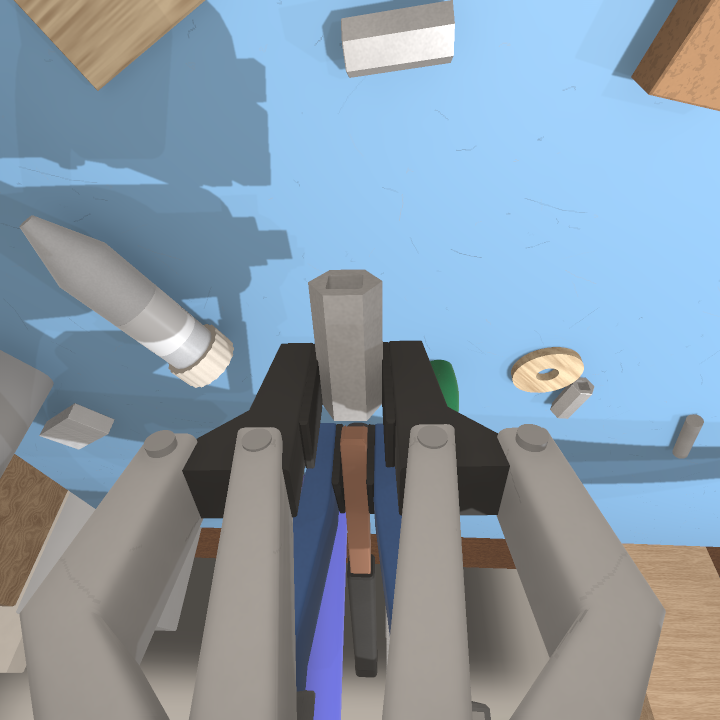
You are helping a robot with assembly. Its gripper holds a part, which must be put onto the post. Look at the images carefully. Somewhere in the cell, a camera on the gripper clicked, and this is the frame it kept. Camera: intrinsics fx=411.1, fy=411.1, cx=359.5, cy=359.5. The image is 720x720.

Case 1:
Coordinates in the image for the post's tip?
(353, 432)
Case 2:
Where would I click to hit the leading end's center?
(352, 404)
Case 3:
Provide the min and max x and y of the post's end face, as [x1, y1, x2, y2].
[342, 425, 365, 440]
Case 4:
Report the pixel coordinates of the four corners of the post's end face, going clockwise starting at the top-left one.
(344, 425), (365, 425), (364, 440), (342, 440)
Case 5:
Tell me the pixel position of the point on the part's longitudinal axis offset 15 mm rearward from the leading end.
(348, 347)
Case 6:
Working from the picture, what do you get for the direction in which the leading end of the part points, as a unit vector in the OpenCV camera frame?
[0.03, 0.83, 0.55]
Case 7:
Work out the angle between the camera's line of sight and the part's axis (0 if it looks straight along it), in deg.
50
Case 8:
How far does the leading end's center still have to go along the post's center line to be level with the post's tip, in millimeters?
10.0 mm
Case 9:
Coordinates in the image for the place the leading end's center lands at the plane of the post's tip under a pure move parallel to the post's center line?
(353, 436)
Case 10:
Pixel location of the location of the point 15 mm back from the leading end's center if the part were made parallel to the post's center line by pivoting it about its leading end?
(349, 348)
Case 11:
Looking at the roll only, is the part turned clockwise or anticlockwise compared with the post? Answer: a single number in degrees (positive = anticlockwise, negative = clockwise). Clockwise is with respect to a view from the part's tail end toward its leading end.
1
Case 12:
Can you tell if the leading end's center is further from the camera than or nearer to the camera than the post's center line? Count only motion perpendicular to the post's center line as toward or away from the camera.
nearer
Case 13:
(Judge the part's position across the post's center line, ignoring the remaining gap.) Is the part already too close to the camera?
Yes
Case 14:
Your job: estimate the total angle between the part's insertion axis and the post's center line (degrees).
0
